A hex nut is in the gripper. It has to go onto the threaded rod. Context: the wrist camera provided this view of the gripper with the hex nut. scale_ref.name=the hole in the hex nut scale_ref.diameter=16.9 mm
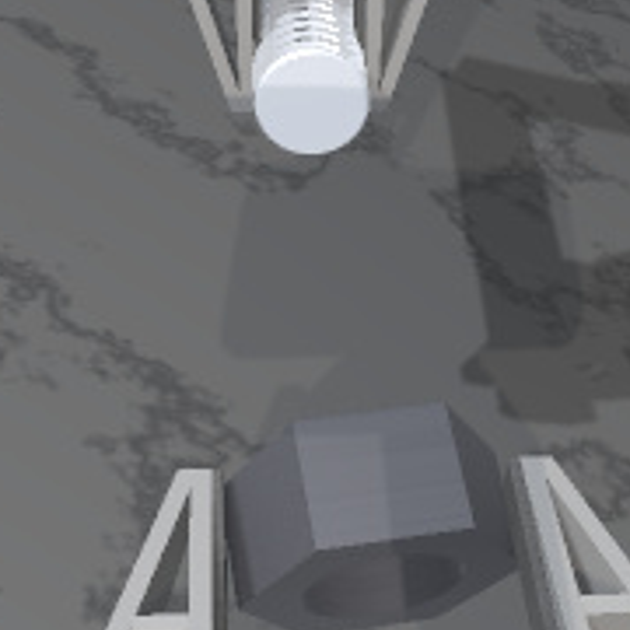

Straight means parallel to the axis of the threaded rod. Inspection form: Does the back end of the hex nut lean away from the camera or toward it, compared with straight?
The back end leans 17° away from the camera.

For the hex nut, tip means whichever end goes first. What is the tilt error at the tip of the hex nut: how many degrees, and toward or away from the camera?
17° toward the camera

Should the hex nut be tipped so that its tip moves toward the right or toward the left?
Its tip should move toward the right.

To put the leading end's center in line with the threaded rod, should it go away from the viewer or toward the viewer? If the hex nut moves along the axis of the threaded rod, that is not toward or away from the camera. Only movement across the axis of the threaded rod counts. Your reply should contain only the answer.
Toward

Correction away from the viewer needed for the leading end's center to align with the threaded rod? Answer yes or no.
No

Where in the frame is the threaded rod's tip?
[312, 105]

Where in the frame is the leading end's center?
[358, 467]

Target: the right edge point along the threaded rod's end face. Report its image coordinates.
[366, 99]

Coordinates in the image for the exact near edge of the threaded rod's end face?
[306, 54]

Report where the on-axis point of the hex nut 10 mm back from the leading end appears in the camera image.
[376, 555]

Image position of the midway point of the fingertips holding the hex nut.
[365, 479]

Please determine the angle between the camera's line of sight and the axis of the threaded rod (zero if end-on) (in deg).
31°

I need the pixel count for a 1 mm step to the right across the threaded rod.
7.5

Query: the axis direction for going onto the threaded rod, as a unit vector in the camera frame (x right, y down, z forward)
[-0.07, -0.78, 0.62]

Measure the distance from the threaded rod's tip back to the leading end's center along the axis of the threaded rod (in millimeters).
60.8 mm

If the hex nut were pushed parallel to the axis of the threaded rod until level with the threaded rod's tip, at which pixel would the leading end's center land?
[321, 139]

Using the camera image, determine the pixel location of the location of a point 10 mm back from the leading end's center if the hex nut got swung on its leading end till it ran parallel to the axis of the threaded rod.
[366, 541]
